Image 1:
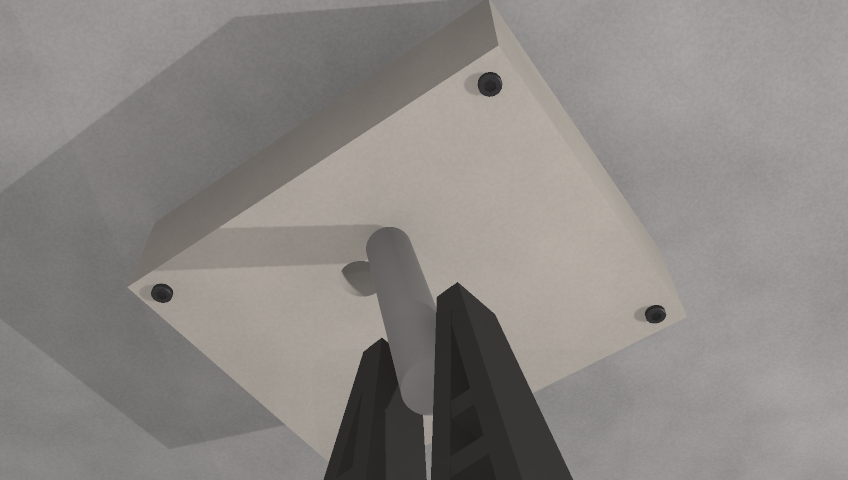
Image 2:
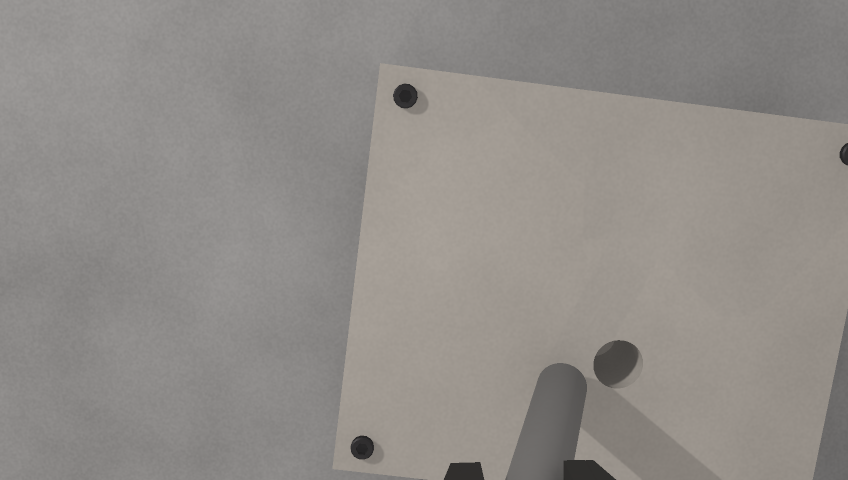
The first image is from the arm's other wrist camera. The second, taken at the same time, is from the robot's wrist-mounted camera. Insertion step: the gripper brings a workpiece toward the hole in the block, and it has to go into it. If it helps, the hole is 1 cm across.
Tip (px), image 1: (388, 248)
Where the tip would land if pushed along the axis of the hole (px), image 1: (389, 240)
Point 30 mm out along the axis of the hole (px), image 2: (661, 417)
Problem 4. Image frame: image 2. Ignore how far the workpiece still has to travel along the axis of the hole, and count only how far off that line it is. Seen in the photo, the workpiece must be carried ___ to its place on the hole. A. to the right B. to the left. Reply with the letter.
A
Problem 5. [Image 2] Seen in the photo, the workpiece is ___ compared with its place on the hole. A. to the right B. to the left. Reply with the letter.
B
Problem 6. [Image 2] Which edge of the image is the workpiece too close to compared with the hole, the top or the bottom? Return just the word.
bottom
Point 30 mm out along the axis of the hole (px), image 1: (354, 372)
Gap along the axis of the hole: 0.30 cm
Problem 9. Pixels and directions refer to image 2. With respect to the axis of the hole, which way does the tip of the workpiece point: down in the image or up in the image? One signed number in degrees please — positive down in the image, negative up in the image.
-5
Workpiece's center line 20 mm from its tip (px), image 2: (550, 431)
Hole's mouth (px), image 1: (361, 279)
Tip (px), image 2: (562, 386)
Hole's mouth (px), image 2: (618, 364)
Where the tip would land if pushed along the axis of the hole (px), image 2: (559, 381)
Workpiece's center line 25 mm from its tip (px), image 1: (403, 295)
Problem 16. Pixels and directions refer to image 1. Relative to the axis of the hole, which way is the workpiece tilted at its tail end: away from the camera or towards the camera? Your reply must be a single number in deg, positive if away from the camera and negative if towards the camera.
-15
